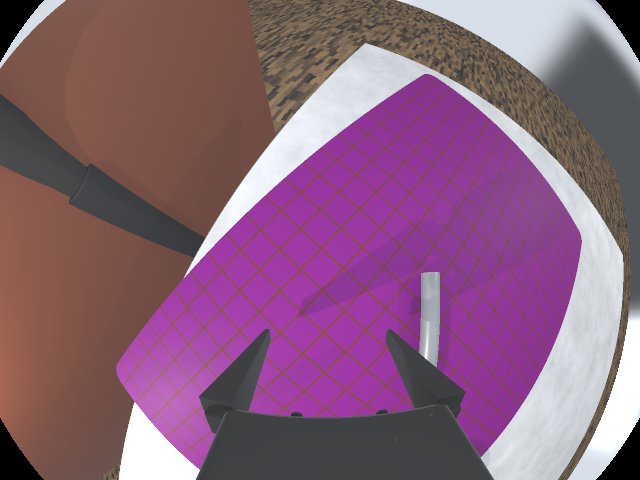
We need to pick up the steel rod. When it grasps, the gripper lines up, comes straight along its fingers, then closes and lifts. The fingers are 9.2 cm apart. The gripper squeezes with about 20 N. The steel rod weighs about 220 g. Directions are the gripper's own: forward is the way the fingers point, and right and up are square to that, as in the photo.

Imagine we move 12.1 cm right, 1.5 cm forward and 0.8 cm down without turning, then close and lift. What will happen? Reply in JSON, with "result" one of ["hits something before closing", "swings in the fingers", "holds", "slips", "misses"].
{"result": "holds"}
